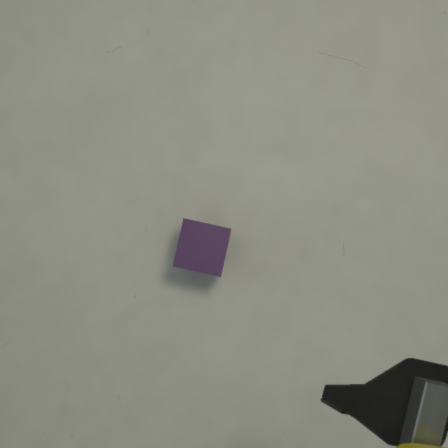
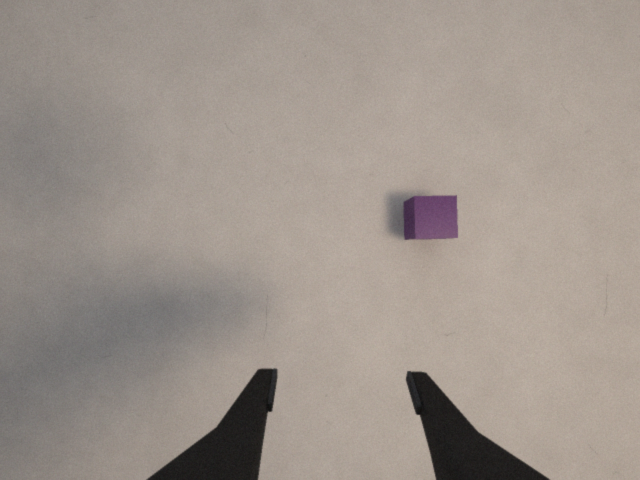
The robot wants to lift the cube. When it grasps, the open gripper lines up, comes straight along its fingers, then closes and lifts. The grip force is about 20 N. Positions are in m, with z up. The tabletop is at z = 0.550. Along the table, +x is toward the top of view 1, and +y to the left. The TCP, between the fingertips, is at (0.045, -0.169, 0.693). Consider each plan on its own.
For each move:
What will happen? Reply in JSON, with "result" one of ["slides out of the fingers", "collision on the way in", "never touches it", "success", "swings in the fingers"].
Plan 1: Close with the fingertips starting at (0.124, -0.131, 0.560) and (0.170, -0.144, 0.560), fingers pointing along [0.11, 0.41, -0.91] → {"result": "collision on the way in"}
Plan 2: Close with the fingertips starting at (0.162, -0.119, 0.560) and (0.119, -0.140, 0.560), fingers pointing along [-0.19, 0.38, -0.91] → {"result": "slides out of the fingers"}
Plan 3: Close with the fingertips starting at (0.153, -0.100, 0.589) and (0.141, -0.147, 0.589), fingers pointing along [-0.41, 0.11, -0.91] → {"result": "never touches it"}
